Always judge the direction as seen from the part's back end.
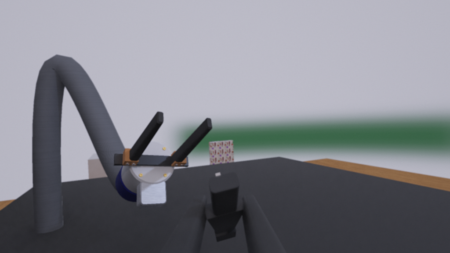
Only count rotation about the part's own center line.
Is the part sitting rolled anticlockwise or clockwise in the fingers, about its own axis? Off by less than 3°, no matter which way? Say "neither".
Anticlockwise
